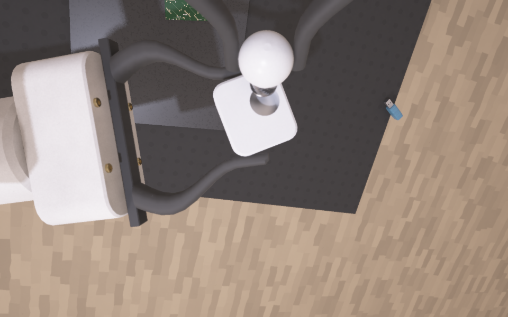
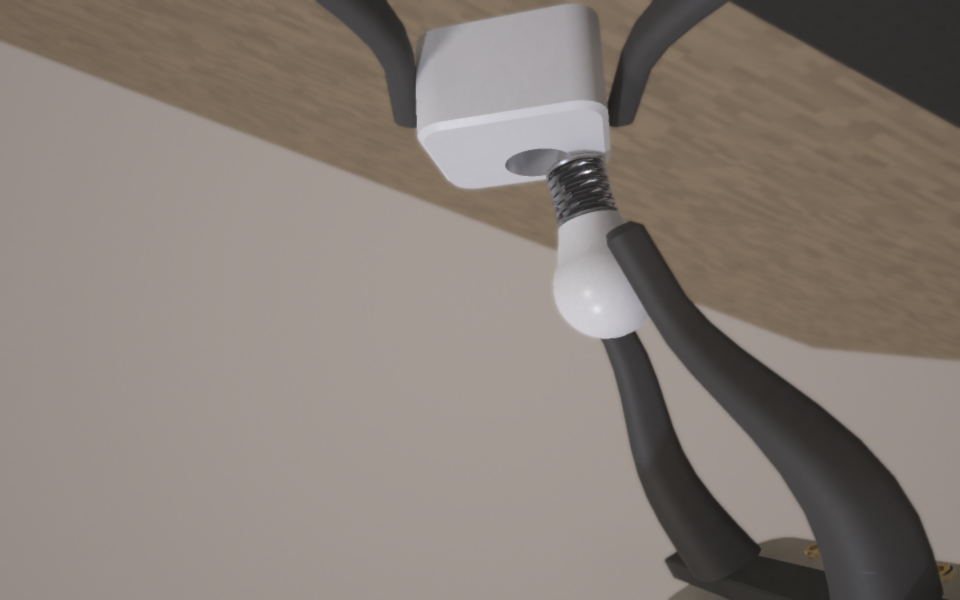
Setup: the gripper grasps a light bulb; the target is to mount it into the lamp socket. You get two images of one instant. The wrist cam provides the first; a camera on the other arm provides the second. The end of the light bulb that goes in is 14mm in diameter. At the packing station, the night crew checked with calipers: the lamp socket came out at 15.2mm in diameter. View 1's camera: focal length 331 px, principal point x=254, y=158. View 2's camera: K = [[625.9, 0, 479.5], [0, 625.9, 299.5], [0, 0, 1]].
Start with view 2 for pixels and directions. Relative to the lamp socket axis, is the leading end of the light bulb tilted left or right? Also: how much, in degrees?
left, 8.9°
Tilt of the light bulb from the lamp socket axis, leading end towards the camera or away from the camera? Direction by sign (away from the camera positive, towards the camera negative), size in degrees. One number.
1.0
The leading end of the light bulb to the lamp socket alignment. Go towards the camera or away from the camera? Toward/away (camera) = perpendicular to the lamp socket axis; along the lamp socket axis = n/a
towards
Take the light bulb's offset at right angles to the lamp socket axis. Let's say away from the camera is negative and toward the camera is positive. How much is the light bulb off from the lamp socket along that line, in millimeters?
-2 mm
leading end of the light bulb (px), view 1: x=263, y=84
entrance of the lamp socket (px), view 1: x=264, y=100
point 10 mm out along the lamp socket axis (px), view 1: x=266, y=97
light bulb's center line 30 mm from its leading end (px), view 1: x=266, y=58
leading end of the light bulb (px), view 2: x=574, y=166
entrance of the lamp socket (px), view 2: x=538, y=163
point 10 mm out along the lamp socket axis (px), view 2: x=541, y=204
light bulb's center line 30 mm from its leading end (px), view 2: x=607, y=292
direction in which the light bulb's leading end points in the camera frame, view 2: [-0.20, -0.95, 0.24]
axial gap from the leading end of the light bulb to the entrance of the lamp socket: 1 mm
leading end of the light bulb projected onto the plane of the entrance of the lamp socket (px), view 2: x=574, y=161
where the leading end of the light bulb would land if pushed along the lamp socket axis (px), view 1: x=262, y=84
